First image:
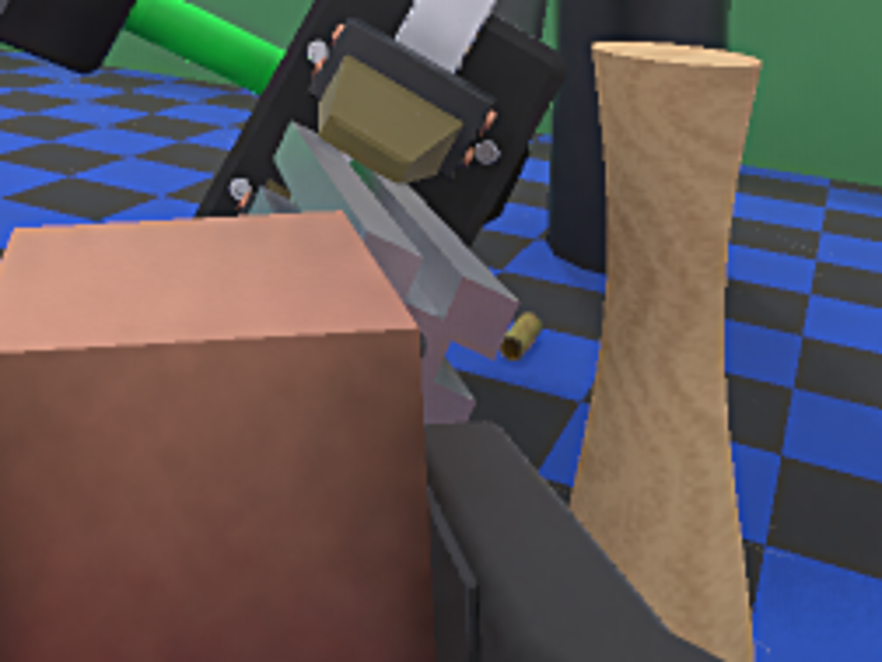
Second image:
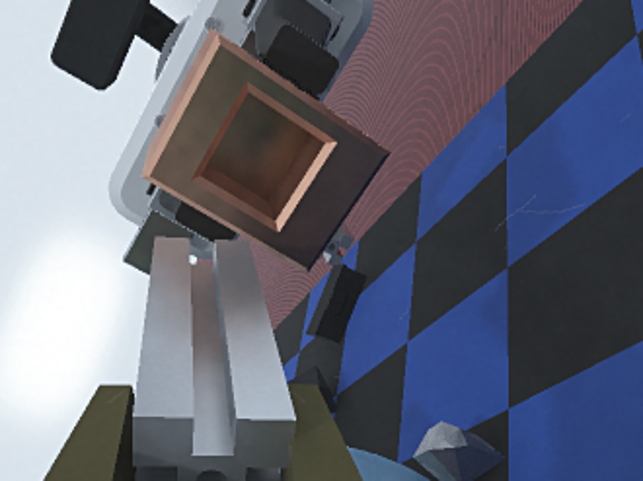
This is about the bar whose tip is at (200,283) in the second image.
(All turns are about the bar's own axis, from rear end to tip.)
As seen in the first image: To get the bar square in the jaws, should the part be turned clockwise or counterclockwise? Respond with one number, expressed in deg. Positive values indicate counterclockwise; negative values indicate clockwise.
-4

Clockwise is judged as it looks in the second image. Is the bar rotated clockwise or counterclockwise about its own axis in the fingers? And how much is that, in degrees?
clockwise, 4°

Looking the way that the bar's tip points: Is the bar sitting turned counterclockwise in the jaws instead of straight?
no

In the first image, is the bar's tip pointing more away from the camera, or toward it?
toward

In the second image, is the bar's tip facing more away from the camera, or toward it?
away
